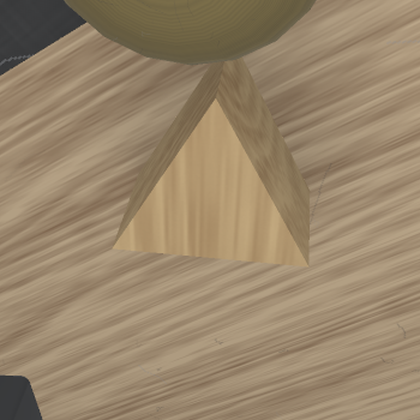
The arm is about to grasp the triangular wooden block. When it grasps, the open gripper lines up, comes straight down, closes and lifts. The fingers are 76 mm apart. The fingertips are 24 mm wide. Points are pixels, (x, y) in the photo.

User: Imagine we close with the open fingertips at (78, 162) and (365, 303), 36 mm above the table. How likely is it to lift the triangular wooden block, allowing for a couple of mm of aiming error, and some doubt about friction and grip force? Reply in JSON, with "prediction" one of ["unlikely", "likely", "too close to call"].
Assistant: {"prediction": "unlikely"}
